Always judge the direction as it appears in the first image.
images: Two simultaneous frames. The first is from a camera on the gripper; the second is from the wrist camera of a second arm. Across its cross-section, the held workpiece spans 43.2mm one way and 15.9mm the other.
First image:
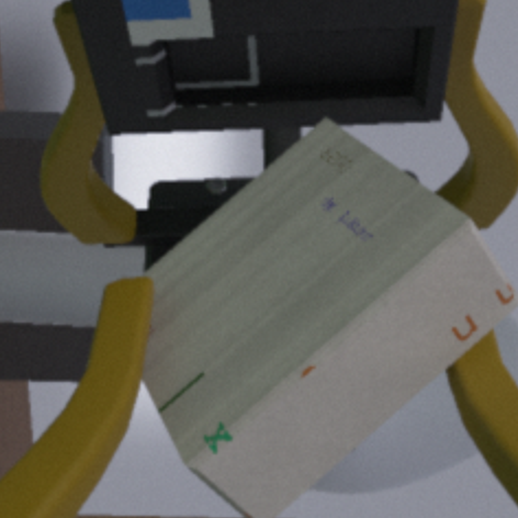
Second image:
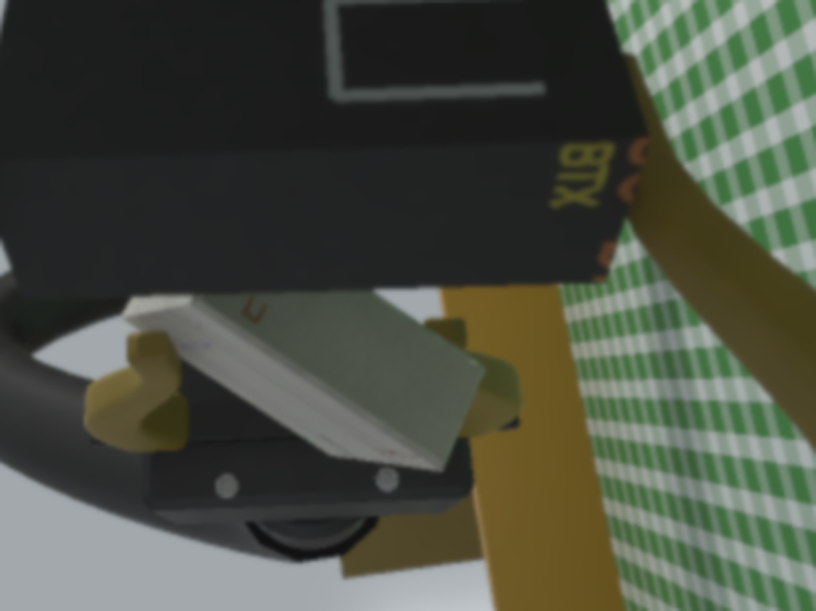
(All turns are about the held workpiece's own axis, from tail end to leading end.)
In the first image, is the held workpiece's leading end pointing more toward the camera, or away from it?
away
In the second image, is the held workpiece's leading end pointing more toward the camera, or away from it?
toward
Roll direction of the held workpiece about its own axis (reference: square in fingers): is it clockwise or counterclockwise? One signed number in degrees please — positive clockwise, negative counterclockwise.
-33
